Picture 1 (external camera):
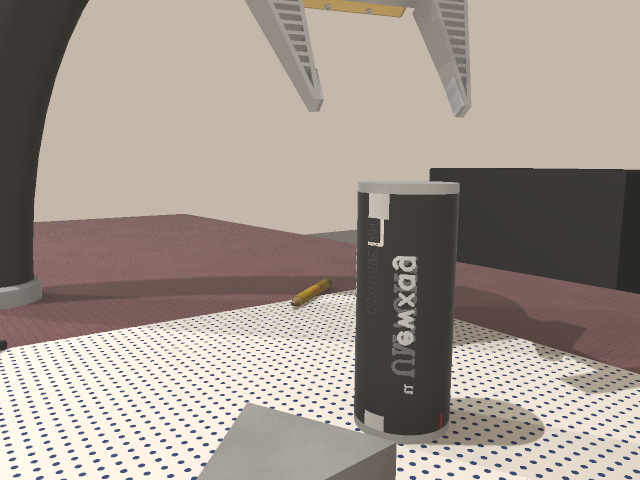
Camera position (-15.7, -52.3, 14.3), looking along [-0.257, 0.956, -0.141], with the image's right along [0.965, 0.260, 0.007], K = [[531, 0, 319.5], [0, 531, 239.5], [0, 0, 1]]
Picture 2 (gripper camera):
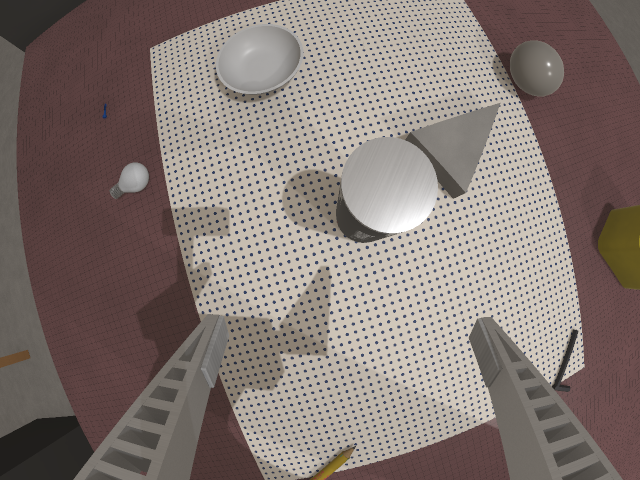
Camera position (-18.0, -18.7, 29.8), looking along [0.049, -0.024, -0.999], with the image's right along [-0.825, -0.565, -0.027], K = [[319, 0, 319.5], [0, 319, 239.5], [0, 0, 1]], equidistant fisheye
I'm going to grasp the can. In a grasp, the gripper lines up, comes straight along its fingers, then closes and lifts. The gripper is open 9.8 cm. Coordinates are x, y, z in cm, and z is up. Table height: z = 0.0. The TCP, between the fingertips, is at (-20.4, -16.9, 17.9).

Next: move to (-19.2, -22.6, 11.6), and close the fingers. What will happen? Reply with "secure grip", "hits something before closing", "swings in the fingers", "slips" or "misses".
secure grip

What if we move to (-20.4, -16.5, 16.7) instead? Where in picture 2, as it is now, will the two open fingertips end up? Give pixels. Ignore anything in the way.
(231, 326) and (456, 328)

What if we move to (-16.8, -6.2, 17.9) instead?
(84, 428) and (256, 470)
